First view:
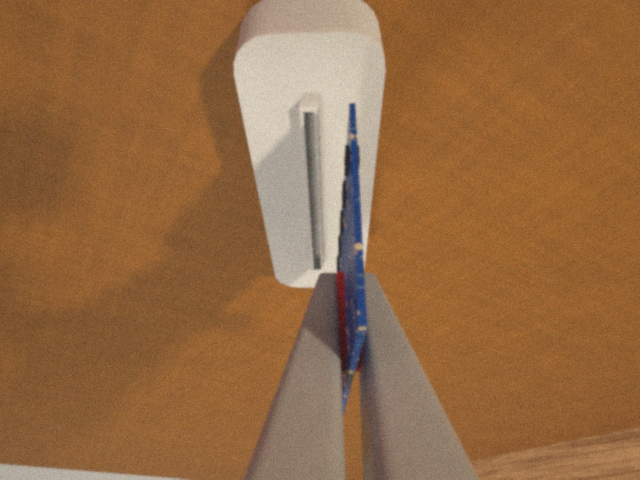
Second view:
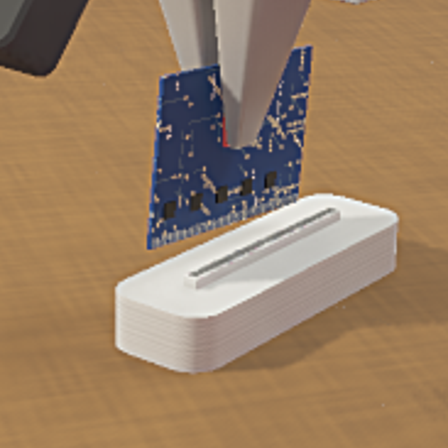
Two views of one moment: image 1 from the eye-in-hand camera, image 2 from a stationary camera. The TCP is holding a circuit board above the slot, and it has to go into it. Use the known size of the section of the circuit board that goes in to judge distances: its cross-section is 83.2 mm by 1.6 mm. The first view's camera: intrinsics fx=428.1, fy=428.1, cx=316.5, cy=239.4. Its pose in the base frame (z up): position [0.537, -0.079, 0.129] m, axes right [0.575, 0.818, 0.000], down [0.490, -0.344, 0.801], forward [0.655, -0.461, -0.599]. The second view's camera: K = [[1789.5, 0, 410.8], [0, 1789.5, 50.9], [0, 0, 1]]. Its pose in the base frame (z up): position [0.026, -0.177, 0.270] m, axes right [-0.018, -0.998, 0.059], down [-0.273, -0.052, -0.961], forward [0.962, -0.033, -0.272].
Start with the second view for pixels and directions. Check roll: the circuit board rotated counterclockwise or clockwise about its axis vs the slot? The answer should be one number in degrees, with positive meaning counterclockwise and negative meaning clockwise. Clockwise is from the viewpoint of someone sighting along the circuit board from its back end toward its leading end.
-2
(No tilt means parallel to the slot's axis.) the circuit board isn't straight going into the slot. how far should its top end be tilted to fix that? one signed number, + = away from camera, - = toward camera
-3°
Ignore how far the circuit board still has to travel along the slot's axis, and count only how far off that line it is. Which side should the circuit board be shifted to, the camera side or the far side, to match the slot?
The far side, 2 mm.
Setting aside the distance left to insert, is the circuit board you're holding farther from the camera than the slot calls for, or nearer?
Nearer
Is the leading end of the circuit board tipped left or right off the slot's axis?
left
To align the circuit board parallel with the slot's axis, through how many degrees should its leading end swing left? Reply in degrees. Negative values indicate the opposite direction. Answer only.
-3
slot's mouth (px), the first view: (313, 207)
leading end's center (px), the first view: (343, 201)
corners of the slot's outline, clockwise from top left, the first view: (303, 113), (314, 113), (320, 269), (313, 269)
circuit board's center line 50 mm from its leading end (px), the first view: (347, 343)
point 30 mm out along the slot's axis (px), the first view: (313, 276)
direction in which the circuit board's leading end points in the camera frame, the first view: [0.01, -0.84, 0.54]
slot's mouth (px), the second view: (266, 240)
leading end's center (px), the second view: (225, 224)
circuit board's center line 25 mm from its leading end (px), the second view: (231, 158)
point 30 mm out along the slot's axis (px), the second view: (269, 162)
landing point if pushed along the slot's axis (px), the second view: (225, 241)
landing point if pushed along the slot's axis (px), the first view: (343, 187)
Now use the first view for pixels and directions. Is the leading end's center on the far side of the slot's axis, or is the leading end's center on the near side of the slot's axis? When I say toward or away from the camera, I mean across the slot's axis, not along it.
near side
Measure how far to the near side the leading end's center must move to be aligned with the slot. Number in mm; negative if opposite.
-10
